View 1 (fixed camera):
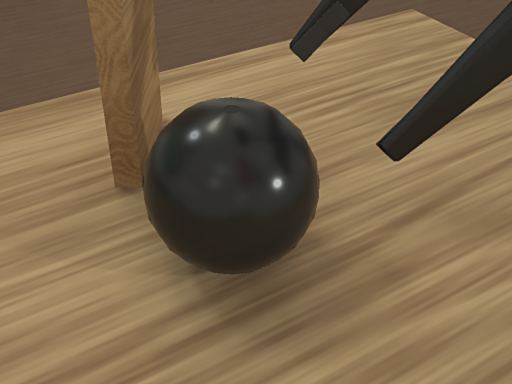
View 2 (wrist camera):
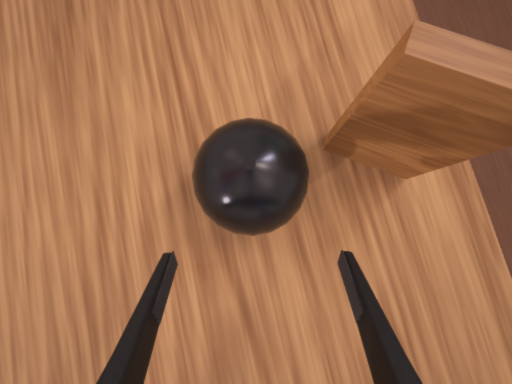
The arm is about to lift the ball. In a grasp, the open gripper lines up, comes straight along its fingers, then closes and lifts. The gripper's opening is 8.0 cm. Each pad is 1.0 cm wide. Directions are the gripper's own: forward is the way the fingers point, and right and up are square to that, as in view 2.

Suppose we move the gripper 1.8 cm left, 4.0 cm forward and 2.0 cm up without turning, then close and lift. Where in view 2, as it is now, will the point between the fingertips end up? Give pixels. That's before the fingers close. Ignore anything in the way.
[225, 177]

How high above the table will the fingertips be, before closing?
5.4 cm

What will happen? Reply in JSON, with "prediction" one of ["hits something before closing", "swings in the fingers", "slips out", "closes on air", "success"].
{"prediction": "hits something before closing"}

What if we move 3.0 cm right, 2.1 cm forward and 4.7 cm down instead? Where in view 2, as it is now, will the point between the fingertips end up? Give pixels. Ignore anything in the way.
[302, 275]

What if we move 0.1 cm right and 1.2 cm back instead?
[260, 278]

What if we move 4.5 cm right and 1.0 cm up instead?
[353, 242]

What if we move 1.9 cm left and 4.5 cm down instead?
[226, 304]

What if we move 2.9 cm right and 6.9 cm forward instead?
[297, 177]

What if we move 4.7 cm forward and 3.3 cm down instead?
[257, 233]

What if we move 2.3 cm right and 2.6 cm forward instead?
[296, 219]
